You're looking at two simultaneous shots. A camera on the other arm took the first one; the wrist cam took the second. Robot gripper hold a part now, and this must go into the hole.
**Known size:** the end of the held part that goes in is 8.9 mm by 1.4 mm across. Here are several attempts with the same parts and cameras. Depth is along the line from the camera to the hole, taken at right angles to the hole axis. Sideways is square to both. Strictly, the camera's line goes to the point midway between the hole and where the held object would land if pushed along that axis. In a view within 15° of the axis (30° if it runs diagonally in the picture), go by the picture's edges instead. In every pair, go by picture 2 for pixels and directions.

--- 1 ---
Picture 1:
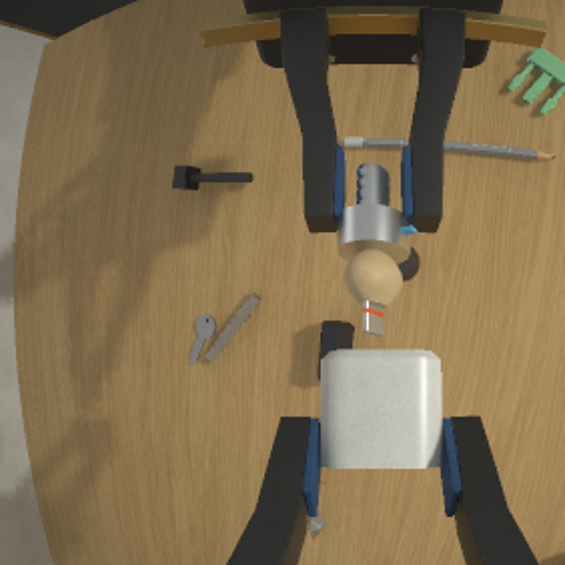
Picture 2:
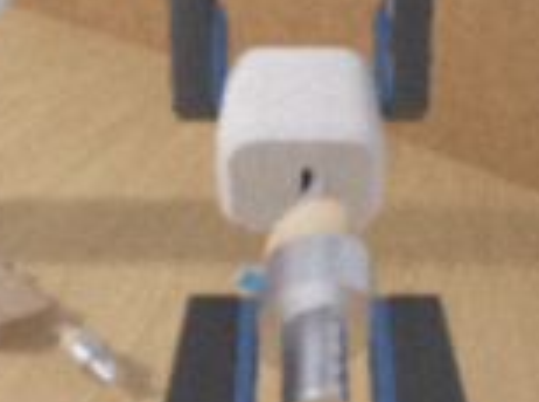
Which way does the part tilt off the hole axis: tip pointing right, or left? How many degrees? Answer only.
0°
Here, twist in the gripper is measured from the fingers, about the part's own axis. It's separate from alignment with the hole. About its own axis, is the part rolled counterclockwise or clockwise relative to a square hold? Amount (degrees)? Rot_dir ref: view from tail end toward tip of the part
clockwise, 31°
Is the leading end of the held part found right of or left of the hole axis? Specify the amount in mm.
right, 1 mm

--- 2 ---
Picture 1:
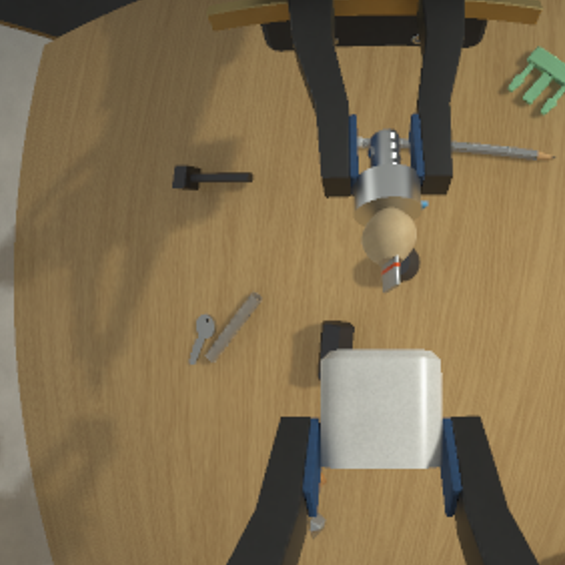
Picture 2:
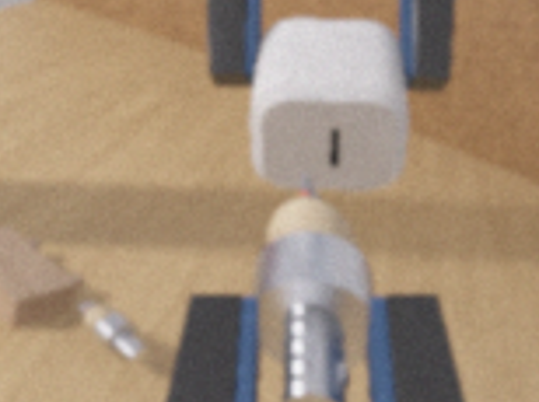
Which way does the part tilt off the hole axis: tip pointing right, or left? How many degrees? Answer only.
left, 2°
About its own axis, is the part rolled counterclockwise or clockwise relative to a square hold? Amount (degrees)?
counterclockwise, 23°
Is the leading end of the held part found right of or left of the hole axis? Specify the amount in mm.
left, 4 mm

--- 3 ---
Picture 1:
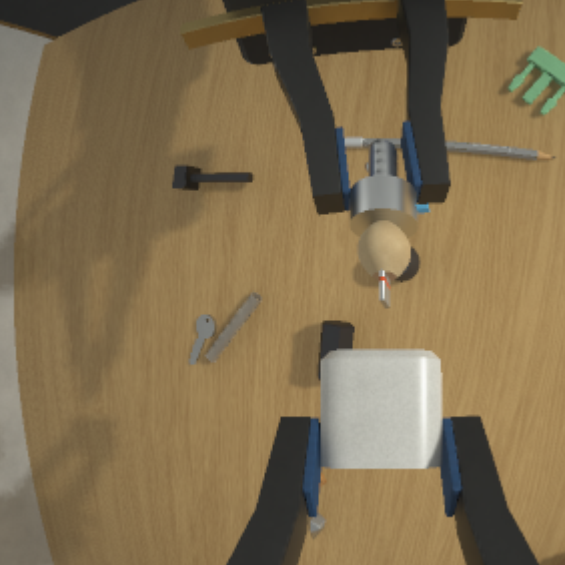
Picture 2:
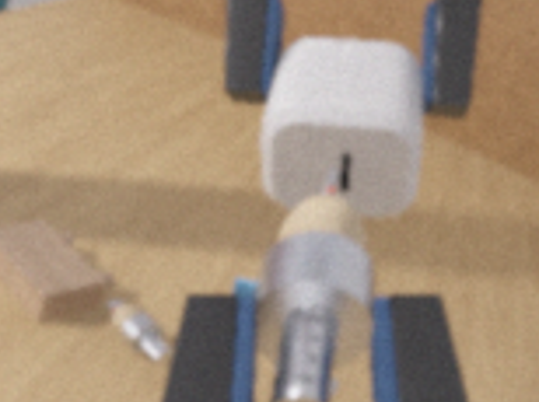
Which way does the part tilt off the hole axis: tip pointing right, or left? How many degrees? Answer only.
0°
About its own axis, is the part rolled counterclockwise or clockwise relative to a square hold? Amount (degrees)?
clockwise, 11°
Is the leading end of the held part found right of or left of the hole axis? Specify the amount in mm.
left, 3 mm

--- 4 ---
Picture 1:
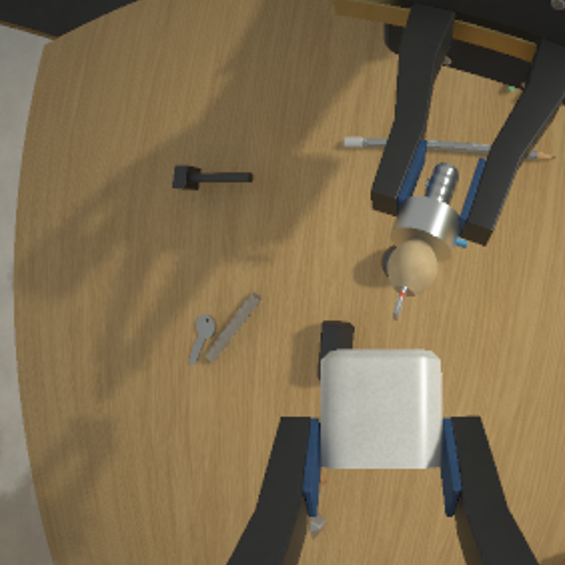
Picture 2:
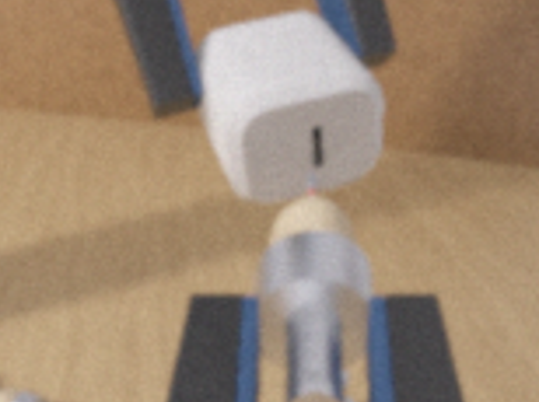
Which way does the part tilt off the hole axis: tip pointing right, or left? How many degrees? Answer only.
right, 18°
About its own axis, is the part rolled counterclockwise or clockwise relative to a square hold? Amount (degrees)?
0°
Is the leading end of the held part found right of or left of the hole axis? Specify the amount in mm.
left, 5 mm

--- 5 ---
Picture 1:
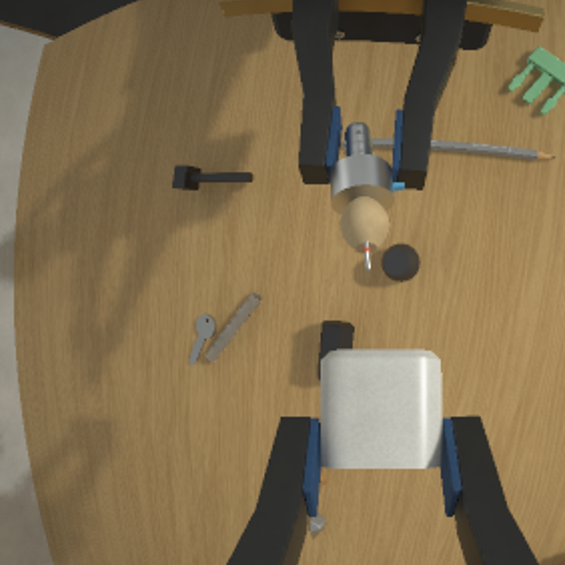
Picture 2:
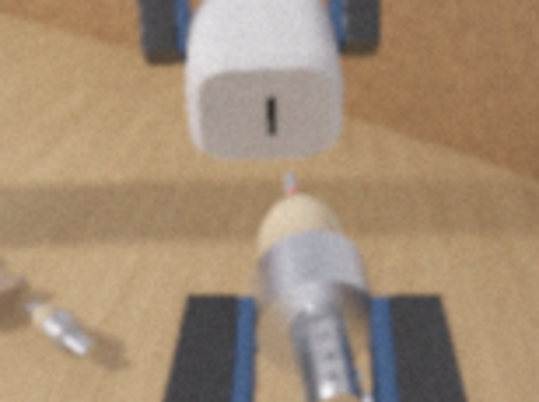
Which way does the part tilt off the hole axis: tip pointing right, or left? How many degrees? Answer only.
left, 4°
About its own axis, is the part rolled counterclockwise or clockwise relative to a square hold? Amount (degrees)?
0°
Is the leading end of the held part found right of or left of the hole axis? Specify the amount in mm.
right, 2 mm

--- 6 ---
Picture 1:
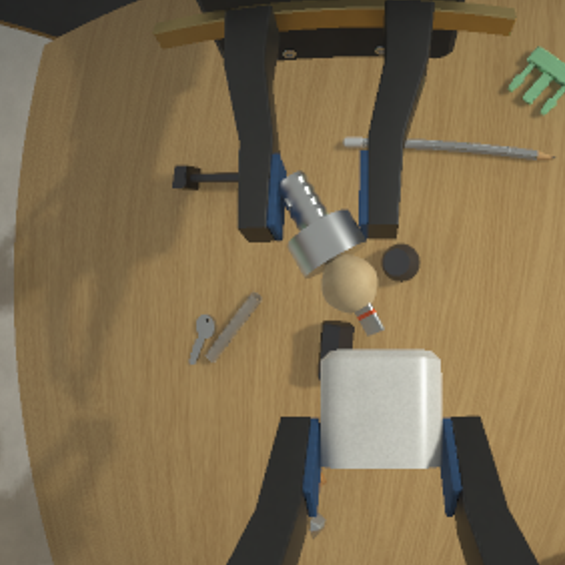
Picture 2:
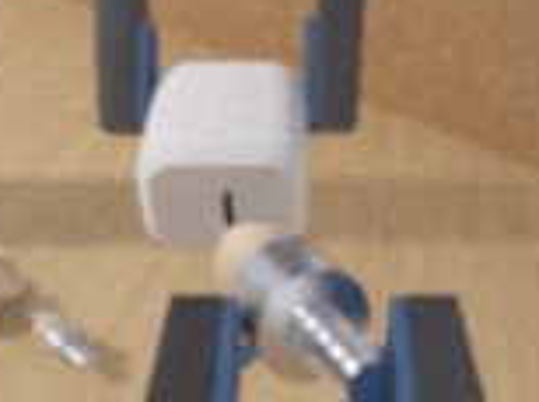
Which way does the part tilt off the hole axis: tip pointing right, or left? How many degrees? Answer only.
left, 27°
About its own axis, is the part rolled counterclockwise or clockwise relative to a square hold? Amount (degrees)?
counterclockwise, 30°
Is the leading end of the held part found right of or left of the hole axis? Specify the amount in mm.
0 mm
